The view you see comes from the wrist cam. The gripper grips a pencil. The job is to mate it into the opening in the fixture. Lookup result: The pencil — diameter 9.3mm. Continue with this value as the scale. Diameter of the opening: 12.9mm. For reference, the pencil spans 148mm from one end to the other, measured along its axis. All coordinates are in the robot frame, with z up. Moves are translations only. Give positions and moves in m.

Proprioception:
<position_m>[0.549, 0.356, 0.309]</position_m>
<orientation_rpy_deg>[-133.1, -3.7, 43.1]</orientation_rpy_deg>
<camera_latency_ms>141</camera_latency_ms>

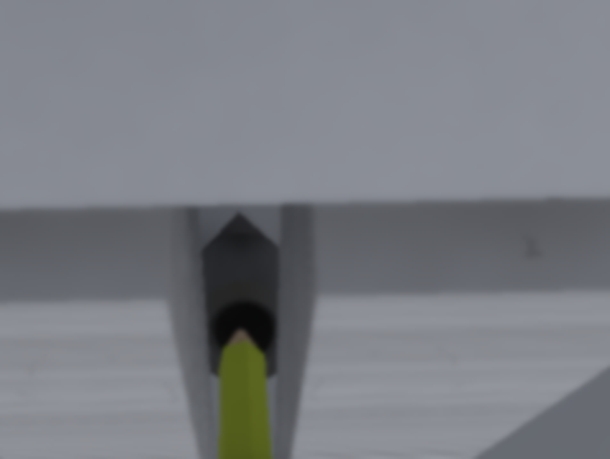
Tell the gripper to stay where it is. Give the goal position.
[0.549, 0.356, 0.309]
